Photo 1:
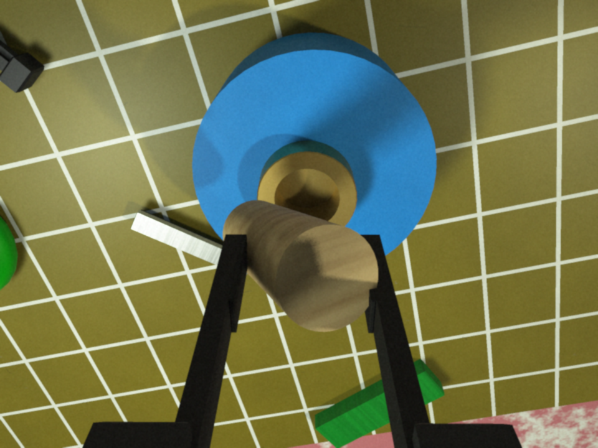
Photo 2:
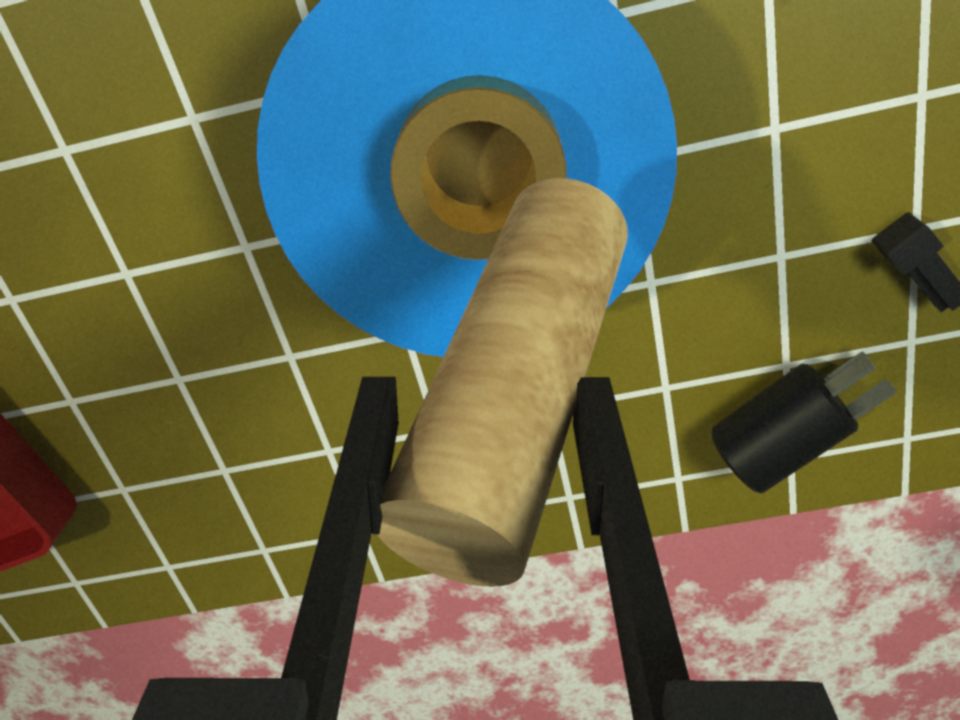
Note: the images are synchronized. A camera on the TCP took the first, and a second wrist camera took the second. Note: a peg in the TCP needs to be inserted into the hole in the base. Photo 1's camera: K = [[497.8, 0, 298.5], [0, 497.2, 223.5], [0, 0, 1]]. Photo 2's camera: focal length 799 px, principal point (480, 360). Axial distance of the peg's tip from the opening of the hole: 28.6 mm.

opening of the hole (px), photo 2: (478, 179)
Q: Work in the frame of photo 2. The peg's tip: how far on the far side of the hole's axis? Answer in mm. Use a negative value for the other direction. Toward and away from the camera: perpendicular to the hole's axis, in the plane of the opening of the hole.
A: 2.6
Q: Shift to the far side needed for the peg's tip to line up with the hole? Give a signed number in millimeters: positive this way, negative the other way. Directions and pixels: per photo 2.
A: -2.6
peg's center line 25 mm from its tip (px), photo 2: (533, 318)
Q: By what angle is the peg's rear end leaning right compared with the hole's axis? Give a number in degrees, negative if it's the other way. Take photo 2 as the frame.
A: -20
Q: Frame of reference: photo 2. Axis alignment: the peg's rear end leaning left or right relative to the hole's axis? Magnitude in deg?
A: 20° left
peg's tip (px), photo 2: (568, 227)
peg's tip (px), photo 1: (256, 233)
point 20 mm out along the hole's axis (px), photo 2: (477, 209)
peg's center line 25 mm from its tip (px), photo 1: (274, 244)
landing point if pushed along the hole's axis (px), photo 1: (262, 198)
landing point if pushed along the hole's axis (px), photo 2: (557, 181)
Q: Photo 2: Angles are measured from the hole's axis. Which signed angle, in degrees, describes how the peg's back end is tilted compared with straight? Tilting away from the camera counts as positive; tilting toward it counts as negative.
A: +18°
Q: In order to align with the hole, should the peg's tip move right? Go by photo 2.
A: no
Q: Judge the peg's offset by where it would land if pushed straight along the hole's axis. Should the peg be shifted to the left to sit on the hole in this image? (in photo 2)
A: Yes
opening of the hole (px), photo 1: (307, 199)
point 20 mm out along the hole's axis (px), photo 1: (307, 222)
